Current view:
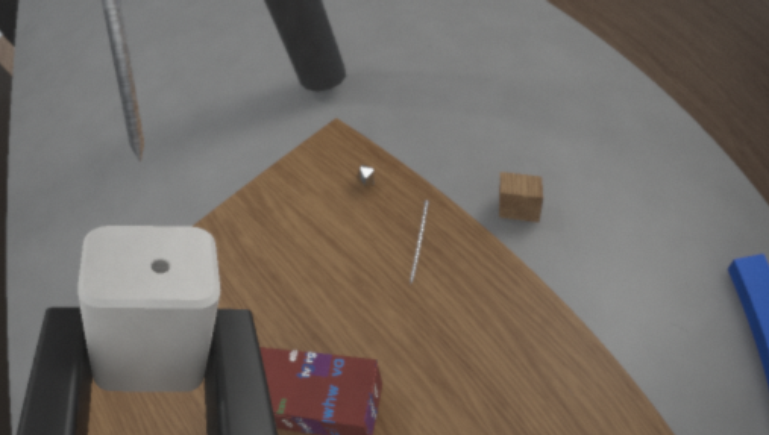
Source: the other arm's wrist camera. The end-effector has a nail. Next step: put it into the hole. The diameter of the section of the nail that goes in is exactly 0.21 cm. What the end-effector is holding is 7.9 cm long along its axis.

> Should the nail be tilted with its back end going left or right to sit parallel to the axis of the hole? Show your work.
Tip at [140, 161]
20 mm back along its center line: [116, 29]
If it were straight, that would be at [138, 26]
The difference has a component of 22.3 px left
At about 8.81 px/mm, that's 22.3 / 8.81 = 2.5 mm
Its back end leans asin(2.5 / 20) = 7° that way, so its tip points right
Answer: Right
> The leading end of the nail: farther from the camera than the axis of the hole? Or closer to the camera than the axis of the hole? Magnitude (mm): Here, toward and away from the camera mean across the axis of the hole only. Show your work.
Tip at [140, 161], hole at [160, 265]
Gap along the axis ≈ 21.8 mm
Pushed straight in, it lands at [141, 266]
Its miss has a component of 0.5 px closer to the camera
Scale that way ≈ 4.33 px/mm
Offset = 0.5 / 4.33 = 0.1 mm
Answer: 0.1 mm closer
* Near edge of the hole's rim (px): [160, 272]
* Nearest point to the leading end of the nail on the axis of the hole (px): [164, 161]
